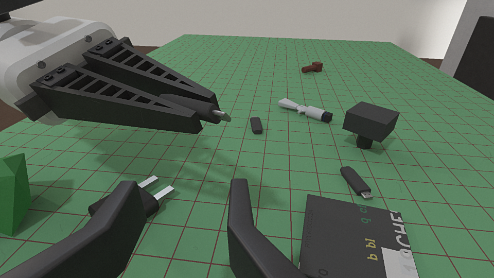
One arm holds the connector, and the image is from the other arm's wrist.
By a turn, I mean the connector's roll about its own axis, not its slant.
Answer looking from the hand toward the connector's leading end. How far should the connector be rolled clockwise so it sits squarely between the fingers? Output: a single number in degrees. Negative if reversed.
-26
